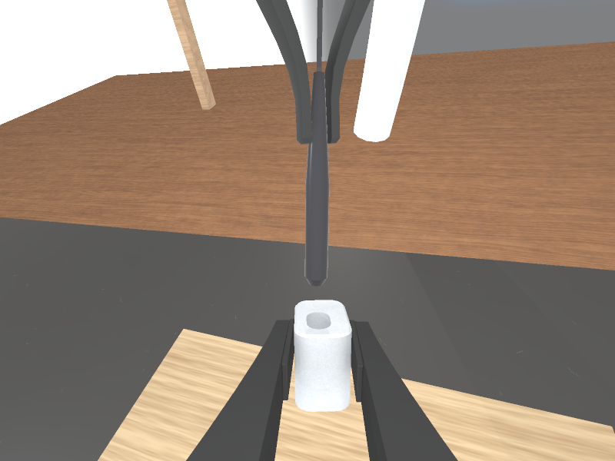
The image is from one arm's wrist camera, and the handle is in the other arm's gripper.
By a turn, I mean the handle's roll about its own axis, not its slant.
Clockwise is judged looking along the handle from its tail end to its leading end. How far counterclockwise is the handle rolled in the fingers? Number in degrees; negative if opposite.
-22

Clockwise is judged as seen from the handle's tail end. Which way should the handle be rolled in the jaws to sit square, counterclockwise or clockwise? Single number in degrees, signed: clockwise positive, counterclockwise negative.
-22

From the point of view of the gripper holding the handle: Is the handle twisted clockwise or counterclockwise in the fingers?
Clockwise

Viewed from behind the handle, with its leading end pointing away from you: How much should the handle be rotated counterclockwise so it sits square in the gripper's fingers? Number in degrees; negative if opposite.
+22
